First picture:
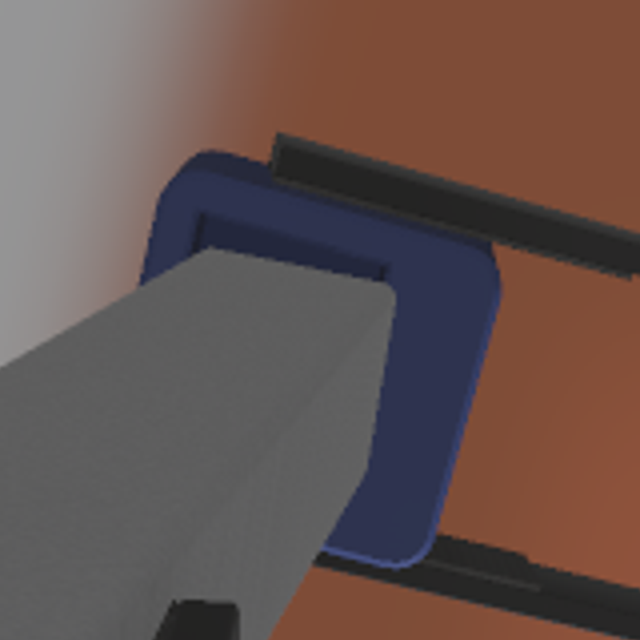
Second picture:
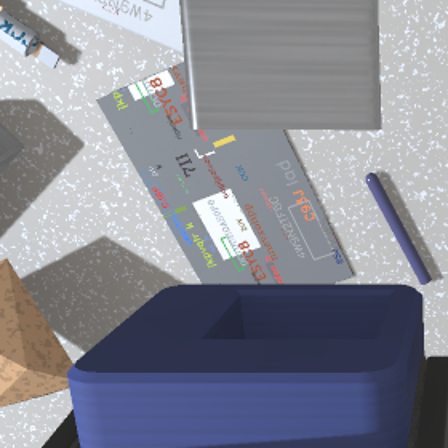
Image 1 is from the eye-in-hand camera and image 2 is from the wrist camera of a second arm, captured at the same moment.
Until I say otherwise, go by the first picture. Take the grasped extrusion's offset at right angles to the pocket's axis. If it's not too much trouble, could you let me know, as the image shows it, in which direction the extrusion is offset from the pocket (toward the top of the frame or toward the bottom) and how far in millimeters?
Toward the top of the frame, 0.6 mm

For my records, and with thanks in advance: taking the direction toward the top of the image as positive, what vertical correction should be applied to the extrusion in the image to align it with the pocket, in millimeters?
-0.6 mm

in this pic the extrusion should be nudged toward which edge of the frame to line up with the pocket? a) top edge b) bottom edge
b

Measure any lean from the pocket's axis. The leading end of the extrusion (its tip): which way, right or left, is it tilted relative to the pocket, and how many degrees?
Right, 6°

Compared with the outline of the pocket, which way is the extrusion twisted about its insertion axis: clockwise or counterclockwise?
It's twisted counterclockwise.

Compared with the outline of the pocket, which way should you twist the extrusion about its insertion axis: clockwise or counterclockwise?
Twist it clockwise.

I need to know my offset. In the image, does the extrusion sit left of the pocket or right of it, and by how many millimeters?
Right of it, 2.4 mm

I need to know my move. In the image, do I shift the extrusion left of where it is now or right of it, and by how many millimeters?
Left of it, 2.4 mm

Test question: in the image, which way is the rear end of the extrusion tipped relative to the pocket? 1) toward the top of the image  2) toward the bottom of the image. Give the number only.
1
